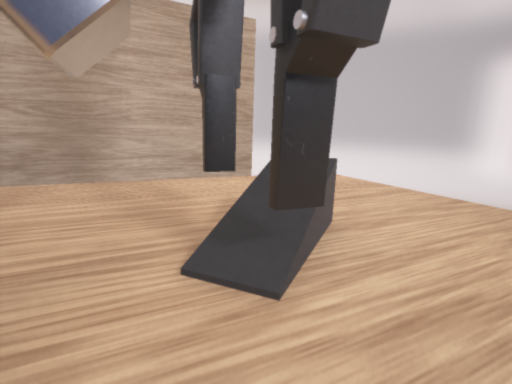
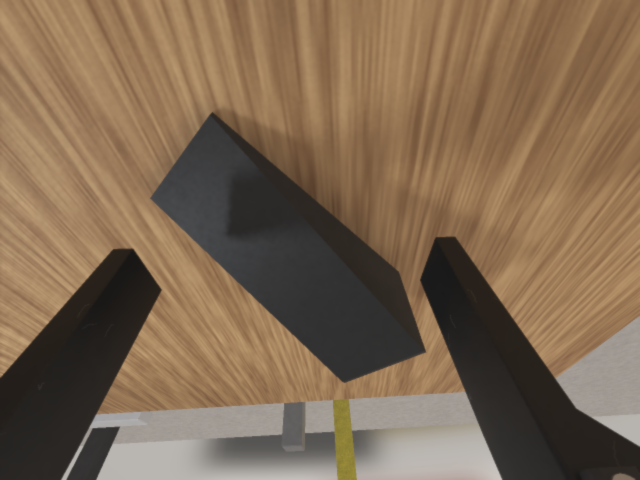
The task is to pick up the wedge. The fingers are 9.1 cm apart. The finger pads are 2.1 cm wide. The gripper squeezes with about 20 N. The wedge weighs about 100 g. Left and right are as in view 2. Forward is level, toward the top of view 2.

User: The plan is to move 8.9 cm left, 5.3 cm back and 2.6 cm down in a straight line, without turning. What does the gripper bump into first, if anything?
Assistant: The wedge
